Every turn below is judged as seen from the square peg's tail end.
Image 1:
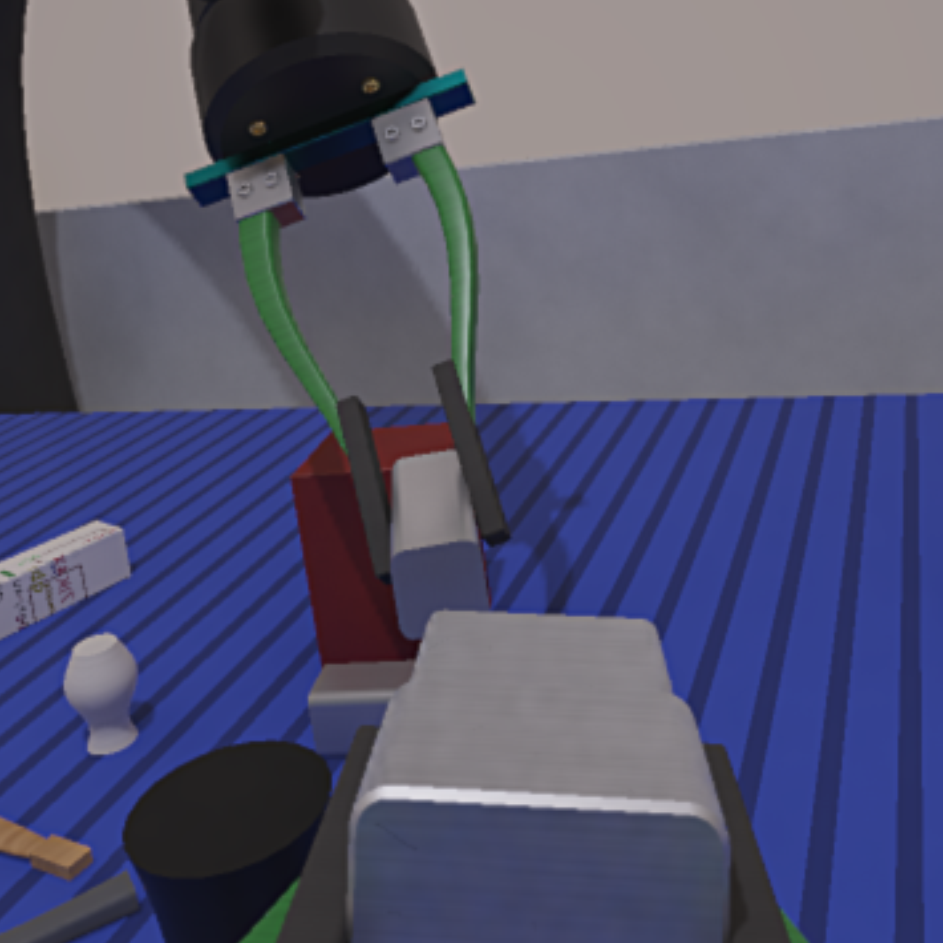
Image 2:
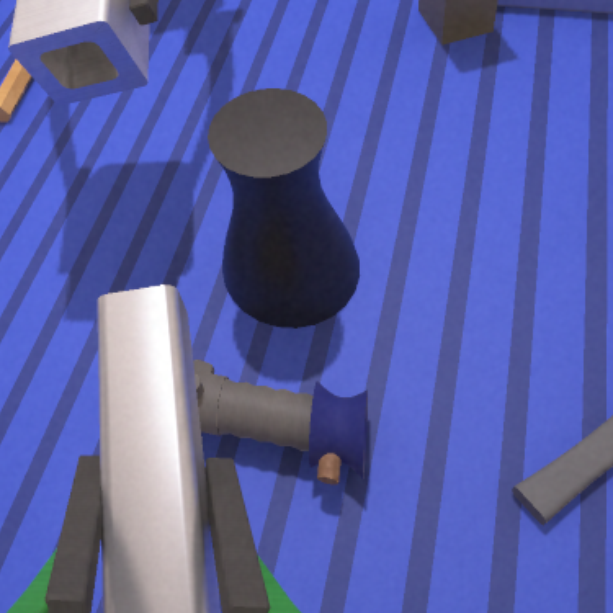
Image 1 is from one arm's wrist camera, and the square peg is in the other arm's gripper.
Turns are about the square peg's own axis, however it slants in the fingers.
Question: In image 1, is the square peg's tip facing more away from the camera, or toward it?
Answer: toward

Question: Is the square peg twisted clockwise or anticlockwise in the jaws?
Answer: anticlockwise
